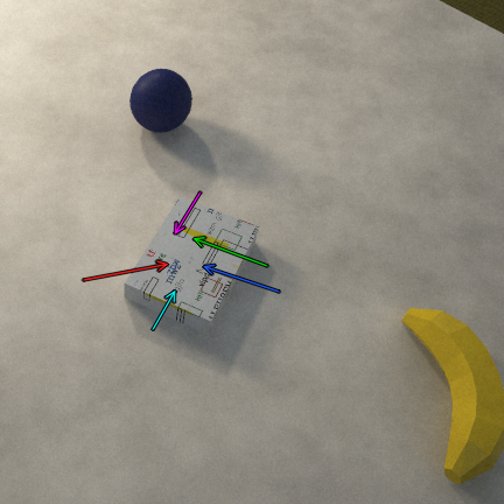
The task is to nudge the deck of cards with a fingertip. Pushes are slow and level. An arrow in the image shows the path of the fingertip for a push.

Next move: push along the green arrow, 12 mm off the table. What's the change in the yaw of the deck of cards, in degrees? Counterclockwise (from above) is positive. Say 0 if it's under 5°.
38
